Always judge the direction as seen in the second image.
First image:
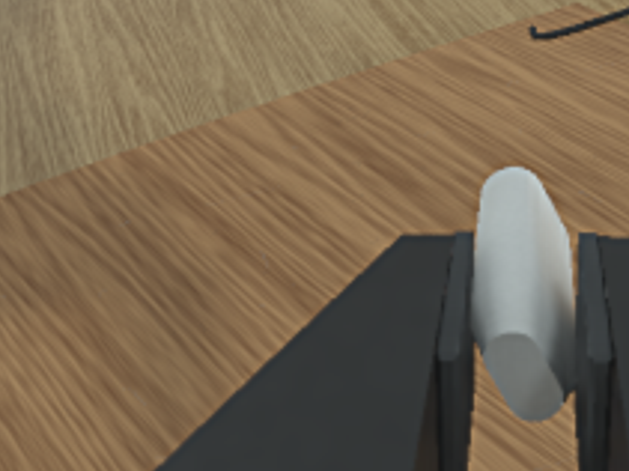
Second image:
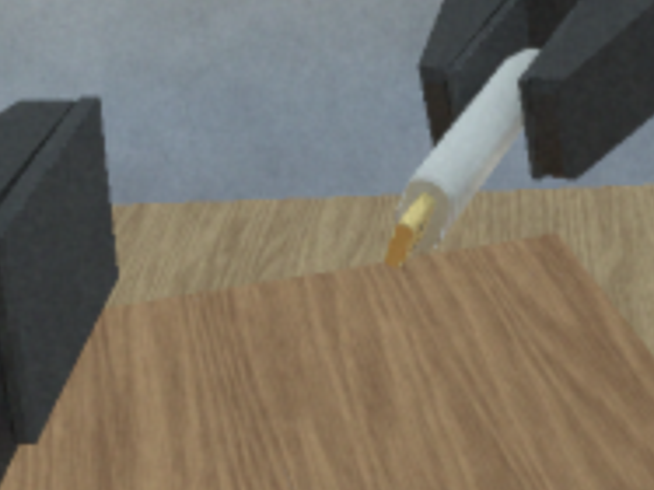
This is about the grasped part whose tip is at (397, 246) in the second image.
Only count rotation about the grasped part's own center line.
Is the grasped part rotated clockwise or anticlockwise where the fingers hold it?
Clockwise
